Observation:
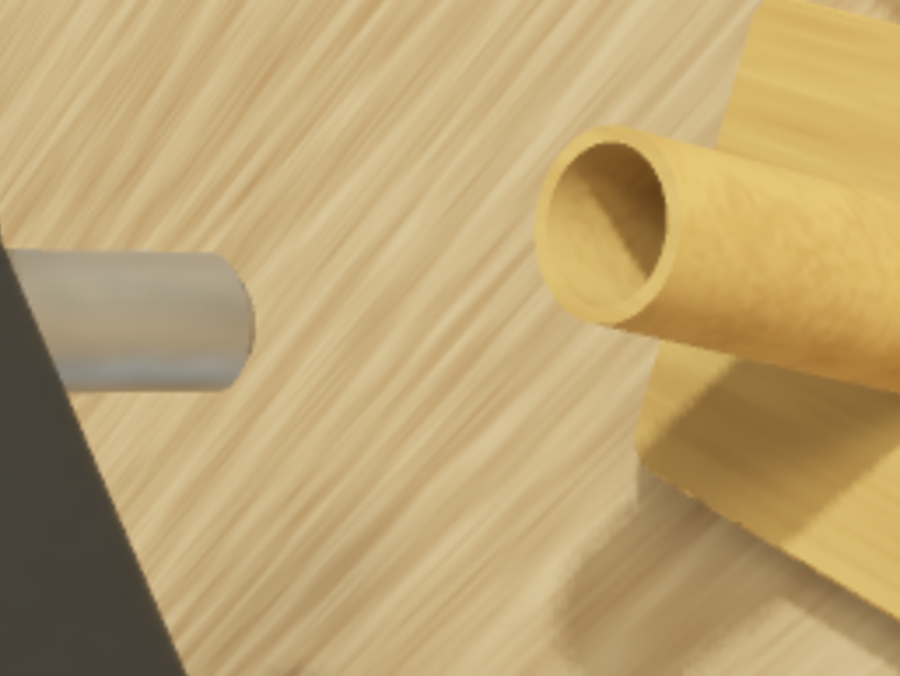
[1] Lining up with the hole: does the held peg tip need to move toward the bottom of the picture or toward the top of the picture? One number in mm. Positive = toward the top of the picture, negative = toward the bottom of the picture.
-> 14
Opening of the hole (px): [604, 223]
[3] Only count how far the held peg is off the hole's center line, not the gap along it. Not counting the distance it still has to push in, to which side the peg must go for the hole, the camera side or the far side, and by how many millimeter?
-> To the camera side, 33 mm.
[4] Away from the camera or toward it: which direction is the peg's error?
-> Away from the camera.
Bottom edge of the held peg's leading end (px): [230, 368]
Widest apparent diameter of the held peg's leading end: 95 px
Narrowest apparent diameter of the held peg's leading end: 48 px
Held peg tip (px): [231, 321]
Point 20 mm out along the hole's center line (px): [372, 165]
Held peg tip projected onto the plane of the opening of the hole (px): [301, 336]
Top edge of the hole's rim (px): [615, 142]
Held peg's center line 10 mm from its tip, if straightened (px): [129, 299]
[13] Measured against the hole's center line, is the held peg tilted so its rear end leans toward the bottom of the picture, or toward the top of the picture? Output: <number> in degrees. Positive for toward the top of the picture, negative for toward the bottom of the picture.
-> -10.2
